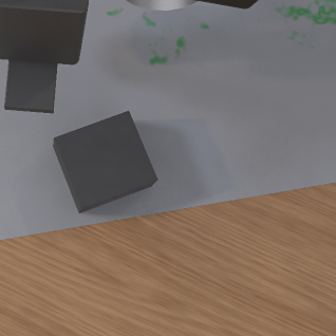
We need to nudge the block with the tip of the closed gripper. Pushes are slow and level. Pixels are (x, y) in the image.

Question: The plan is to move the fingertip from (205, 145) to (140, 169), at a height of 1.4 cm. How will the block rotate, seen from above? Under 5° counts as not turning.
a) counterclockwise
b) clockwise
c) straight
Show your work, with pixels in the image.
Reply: In the image, it goes mostly left.
The center of mass is at (103, 162).
The push's line passes below the center of mass.
Pushing left, below the center of mass, turns it clockwise.
Answer: b
